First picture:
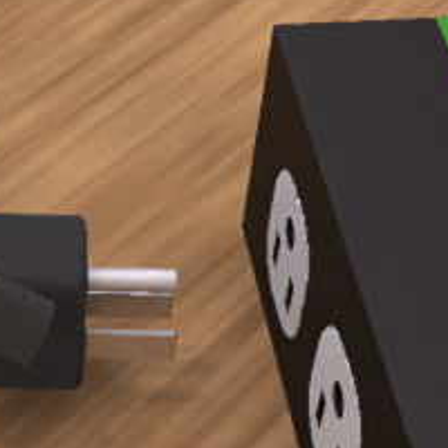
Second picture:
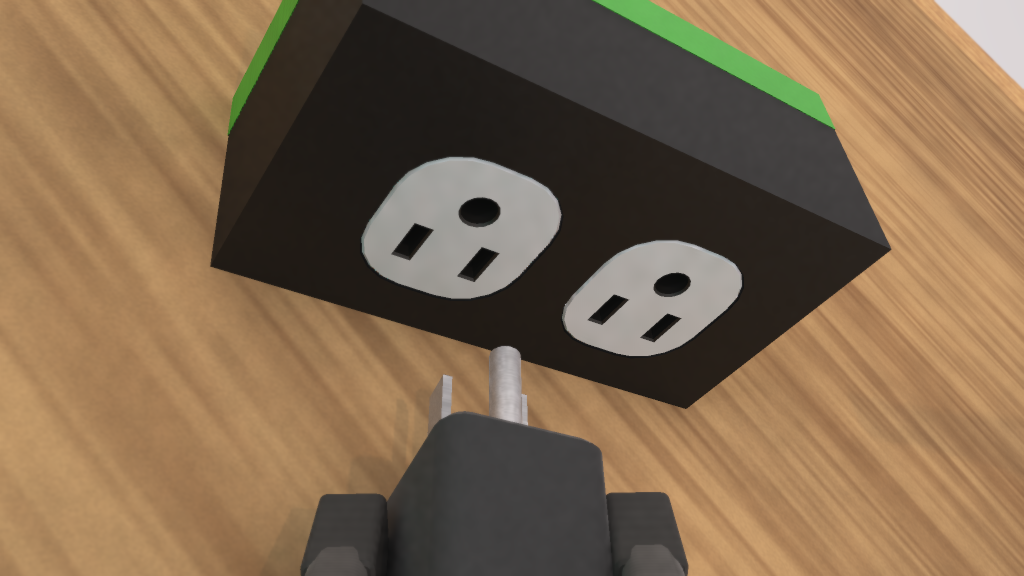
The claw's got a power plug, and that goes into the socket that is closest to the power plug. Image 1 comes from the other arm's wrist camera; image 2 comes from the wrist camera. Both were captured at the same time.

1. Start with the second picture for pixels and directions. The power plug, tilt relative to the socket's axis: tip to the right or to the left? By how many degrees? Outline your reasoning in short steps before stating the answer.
Tip at (490, 375)
30 mm back along its center line: (489, 551)
If it were straight, that would be at (508, 556)
The difference has a component of 18.1 px to the left
At about 7.38 px/mm, that's 18.1 / 7.38 = 2.5 mm
Its rear end leans asin(2.5 / 30) = 5° that way, so its tip points to the right
=> right, 5 degrees
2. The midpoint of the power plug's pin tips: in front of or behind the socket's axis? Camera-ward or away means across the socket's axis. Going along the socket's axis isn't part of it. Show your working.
The second picture: tip at (490, 375), socket at (461, 235)
The first picture: tip at (175, 304), socket at (286, 254)
Let g be the gap along the axis, d the offset away from the second picture's camera, and s the offset to the right in the second picture
s ≈ 2.6 mm
In the second picture it looks 22.3 mm out along the axis: 0.73 g + 0.69 d - 0.01 s = 22.3
In the first picture it looks 8.8 mm across the axis (down is positive): 0.98 d + 0.22 s = 8.8
Solving: g = 22.6 mm, d = 8.4 mm
=> behind
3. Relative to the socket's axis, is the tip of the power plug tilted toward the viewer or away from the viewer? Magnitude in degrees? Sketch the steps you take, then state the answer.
If it were straight, the power plug would be seen about 55° from end-on
It's seen about 52° from end-on
Its rear end leans 55 - 52 = 3° toward the viewer, so its tip points away from the viewer
=> away, 3 degrees
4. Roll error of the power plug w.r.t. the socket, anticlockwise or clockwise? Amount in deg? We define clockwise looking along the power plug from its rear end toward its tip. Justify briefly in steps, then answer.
Across its tip, its midline runs from (447, 365) to (531, 386)
Matched to the socket, that would run from (450, 360) to (528, 390)
So it's rolled about 9° anticlockwise
=> anticlockwise, 9 degrees
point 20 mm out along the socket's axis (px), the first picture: (186, 259)
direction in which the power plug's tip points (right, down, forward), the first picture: [1.00, 0.03, -0.01]
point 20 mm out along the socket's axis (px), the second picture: (469, 331)
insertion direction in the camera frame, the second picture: [-0.10, -0.76, 0.64]
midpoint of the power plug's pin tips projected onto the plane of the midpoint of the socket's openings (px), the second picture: (479, 267)
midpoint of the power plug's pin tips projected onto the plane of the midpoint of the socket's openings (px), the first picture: (289, 298)
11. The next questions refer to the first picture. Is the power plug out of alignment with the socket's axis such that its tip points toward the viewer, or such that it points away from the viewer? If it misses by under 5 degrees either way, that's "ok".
ok
